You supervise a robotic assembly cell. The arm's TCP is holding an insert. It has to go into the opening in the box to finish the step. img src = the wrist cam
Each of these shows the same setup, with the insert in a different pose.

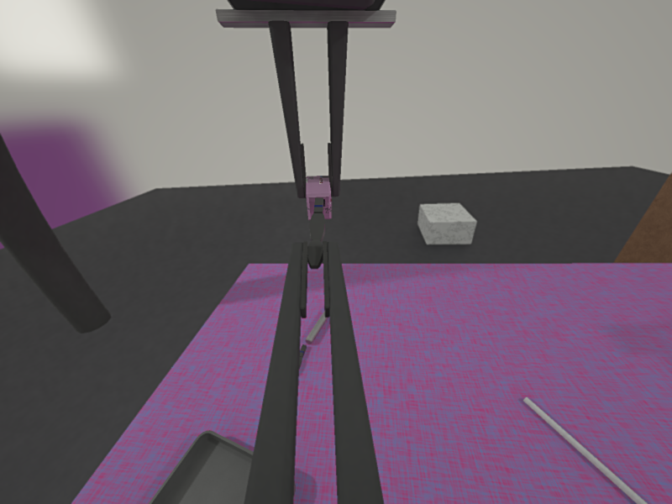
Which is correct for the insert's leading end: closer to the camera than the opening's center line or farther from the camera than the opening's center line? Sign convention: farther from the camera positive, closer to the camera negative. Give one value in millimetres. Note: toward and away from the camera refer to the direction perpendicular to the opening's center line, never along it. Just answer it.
-3
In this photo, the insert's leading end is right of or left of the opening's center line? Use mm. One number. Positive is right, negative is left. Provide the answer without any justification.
-1

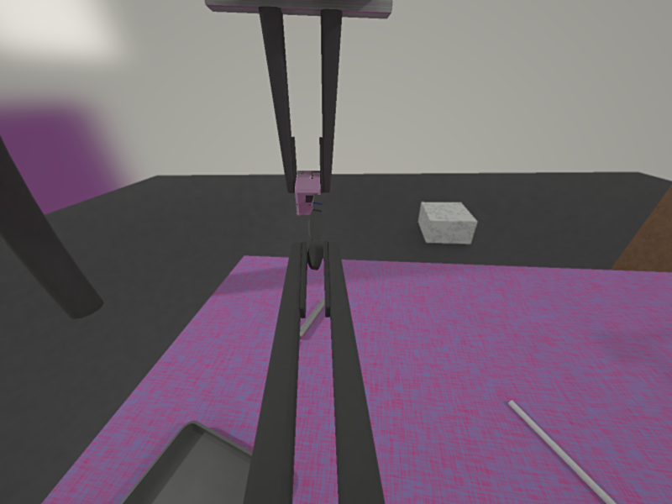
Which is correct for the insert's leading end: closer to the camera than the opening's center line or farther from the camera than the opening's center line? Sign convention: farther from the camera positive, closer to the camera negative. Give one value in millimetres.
-2
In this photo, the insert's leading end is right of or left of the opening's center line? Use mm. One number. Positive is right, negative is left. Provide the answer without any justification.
5

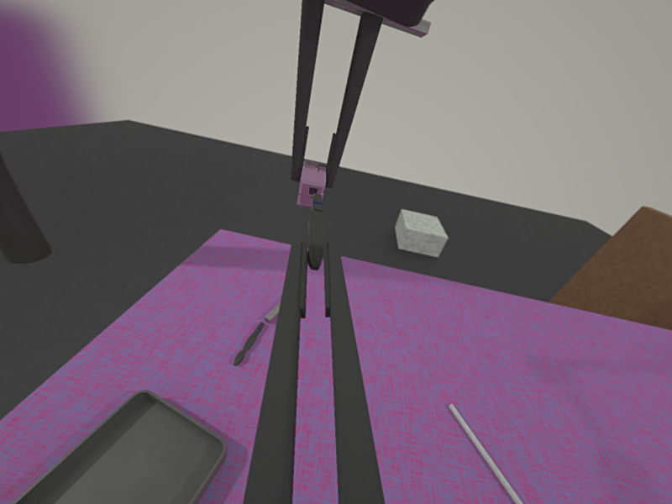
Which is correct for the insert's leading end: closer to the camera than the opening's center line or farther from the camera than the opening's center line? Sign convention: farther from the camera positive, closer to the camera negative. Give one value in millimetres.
0
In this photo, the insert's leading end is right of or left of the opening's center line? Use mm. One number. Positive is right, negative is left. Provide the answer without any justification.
3

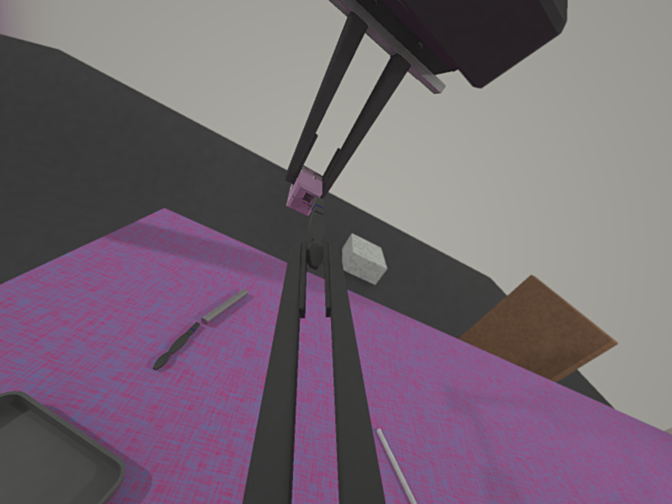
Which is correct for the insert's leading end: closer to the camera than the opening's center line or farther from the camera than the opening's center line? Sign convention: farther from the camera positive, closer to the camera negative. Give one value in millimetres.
2
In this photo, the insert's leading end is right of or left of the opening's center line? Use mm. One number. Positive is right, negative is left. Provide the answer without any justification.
8
